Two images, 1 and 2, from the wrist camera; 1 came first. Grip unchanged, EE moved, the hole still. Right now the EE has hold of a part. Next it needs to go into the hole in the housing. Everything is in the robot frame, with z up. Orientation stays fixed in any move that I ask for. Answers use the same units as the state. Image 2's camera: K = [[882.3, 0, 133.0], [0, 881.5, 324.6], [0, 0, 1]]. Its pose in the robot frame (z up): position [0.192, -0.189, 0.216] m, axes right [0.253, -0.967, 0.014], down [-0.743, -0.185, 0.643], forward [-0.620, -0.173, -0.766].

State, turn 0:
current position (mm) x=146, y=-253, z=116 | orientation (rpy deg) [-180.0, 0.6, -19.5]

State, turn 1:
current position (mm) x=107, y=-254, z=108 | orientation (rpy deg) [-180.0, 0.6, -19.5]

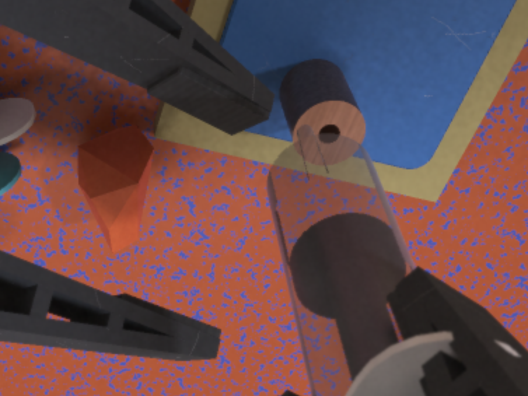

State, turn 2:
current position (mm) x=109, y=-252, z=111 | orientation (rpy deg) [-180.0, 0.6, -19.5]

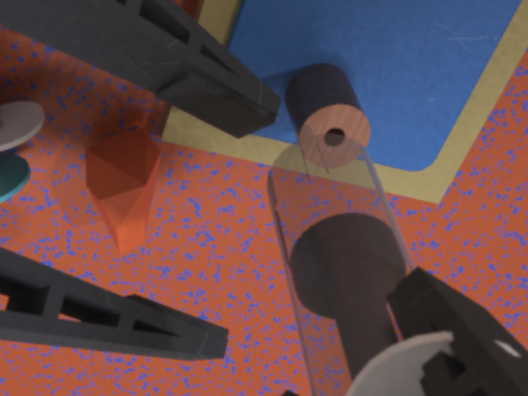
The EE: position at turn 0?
x=146, y=-253, z=116

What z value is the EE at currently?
111
